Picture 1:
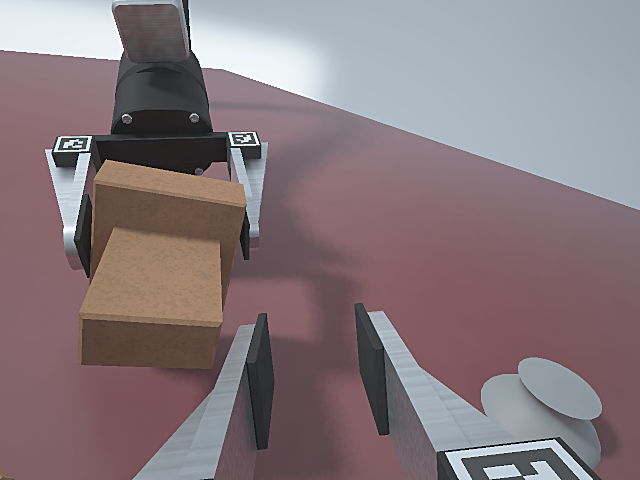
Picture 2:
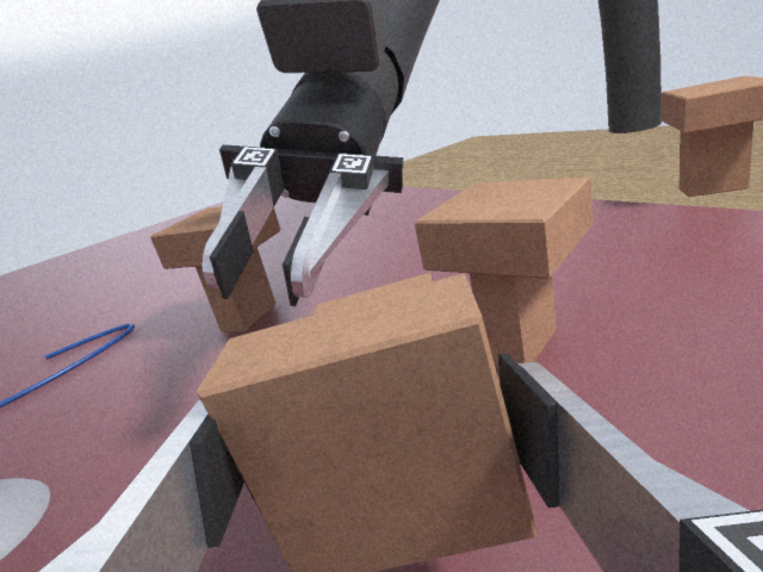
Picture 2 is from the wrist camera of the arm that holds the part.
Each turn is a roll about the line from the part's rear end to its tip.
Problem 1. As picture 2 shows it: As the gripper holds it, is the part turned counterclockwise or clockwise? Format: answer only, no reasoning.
Counterclockwise

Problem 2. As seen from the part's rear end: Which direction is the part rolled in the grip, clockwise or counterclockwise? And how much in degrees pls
13 degrees counterclockwise
